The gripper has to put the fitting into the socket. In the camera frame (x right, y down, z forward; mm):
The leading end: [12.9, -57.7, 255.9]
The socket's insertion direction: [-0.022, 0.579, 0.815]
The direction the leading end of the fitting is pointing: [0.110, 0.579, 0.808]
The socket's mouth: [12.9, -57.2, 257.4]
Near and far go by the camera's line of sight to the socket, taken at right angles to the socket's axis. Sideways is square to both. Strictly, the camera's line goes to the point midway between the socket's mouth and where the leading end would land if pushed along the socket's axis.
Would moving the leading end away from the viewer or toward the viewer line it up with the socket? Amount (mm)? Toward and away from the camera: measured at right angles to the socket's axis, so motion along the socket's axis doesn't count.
away, 0.4 mm

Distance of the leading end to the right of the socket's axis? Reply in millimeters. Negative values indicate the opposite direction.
0.0

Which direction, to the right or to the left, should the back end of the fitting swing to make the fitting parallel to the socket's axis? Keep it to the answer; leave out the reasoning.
right
